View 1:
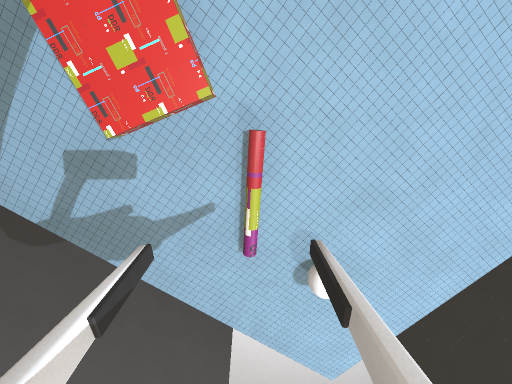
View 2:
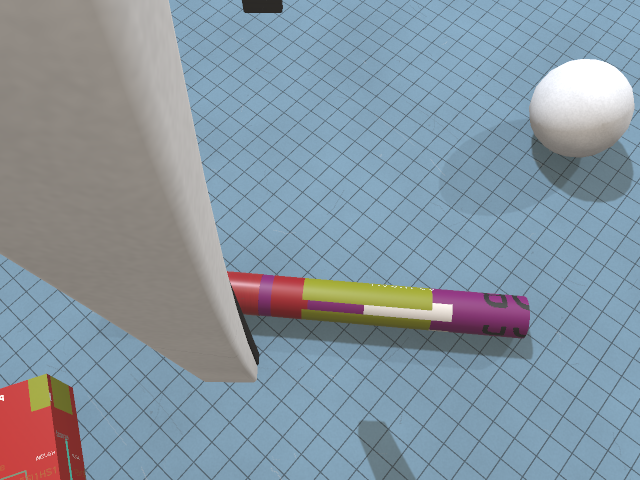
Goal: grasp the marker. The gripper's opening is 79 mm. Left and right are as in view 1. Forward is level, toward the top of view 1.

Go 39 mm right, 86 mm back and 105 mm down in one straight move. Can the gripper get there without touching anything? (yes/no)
yes
